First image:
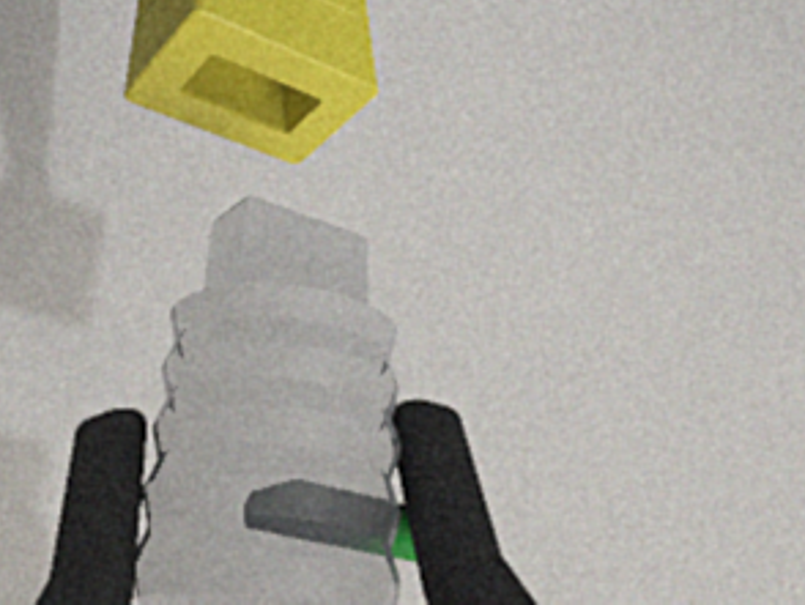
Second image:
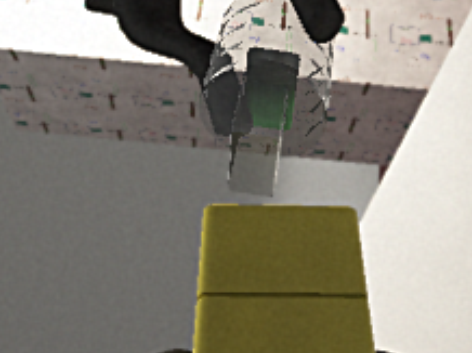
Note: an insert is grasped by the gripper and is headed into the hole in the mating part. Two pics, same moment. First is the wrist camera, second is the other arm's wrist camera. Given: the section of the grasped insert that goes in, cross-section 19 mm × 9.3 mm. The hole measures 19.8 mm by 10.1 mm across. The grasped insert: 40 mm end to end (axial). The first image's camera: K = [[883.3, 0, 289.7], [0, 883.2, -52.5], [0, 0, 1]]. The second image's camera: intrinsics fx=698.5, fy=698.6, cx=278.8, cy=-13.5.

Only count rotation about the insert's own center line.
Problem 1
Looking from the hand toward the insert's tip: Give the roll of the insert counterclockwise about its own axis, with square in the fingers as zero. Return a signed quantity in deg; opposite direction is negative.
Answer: -29
